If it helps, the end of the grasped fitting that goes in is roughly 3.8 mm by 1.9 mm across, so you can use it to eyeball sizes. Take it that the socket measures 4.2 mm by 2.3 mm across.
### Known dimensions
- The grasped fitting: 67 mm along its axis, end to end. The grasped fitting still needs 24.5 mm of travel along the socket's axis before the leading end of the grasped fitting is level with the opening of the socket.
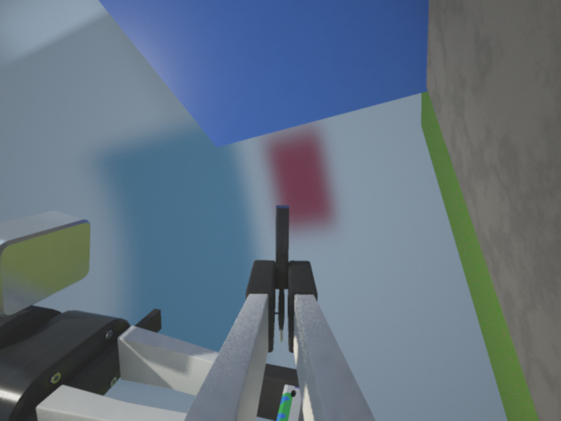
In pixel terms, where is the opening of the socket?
(293, 393)

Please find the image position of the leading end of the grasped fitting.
(281, 339)

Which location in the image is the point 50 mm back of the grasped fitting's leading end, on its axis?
(282, 242)

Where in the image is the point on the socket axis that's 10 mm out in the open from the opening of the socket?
(293, 375)

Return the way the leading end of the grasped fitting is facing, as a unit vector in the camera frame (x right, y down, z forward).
[-0.01, 0.98, 0.21]

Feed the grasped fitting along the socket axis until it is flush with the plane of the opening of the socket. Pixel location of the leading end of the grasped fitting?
(280, 382)

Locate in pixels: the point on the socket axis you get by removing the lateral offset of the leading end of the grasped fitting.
(294, 349)

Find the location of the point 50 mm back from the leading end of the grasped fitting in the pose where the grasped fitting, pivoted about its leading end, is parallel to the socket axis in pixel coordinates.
(282, 242)

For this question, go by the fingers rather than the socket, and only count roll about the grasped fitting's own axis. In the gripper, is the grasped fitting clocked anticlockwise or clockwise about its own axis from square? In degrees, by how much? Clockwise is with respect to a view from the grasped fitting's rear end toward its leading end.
Can't tell exactly from this view: probably between 16° clockwise and 21° anticlockwise. I'd look again from closer, or from another side.

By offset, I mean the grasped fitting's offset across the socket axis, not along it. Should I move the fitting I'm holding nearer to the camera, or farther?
I should move it nearer.

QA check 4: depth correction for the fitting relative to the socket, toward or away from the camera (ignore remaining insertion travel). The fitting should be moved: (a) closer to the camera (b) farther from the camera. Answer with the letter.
a

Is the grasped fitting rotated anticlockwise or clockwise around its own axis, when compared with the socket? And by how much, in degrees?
Unclear from this view: probably between 16° clockwise and 20° anticlockwise. I'd look again from closer, or from another side.

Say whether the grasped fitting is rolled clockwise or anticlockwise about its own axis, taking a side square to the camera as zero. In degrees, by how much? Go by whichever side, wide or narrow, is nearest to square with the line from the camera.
Can't tell exactly from this view: somewhere between 18° clockwise and 19° anticlockwise. I'd look again from closer, or from another side.
